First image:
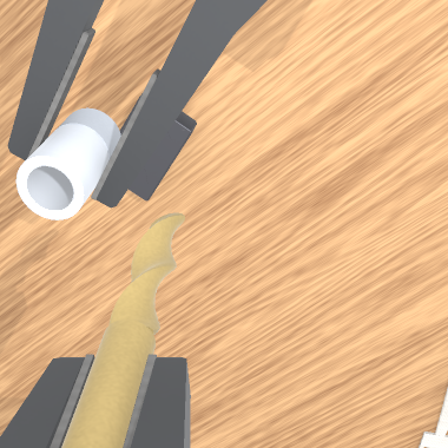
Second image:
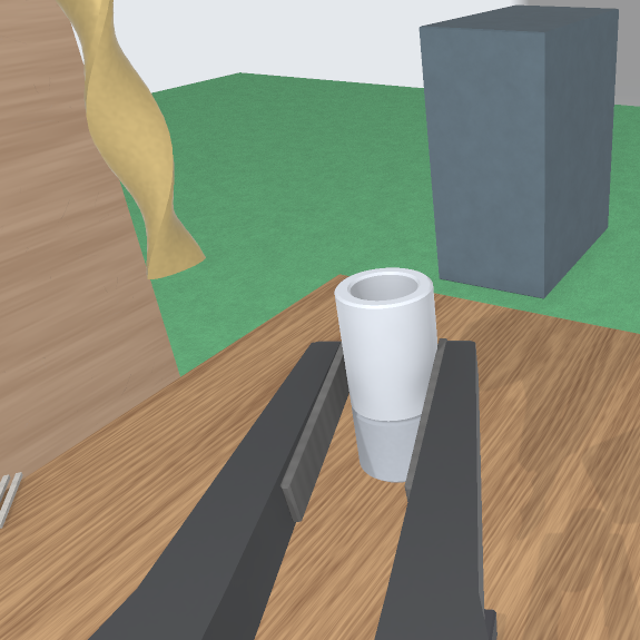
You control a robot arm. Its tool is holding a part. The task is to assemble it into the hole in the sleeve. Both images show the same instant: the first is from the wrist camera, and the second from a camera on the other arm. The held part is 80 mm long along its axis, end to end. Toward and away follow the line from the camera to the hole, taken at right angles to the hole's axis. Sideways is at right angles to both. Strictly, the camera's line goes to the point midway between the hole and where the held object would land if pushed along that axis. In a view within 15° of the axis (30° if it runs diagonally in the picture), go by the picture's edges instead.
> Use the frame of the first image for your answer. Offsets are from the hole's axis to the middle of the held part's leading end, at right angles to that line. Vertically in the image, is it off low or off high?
Low
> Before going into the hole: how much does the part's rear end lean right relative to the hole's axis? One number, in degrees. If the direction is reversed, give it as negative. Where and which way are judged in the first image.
3.9
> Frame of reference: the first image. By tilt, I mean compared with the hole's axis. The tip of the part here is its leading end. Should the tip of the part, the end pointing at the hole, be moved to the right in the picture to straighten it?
Yes
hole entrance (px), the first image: (49, 189)
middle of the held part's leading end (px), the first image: (167, 223)
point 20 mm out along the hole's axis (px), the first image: (16, 228)
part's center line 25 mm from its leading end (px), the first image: (148, 281)
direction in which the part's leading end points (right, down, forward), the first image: [0.02, -0.59, 0.81]
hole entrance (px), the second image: (384, 285)
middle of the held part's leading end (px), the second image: (177, 267)
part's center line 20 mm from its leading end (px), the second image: (127, 125)
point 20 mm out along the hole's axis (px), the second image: (370, 161)
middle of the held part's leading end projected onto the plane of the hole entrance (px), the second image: (189, 316)
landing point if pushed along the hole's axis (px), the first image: (174, 208)
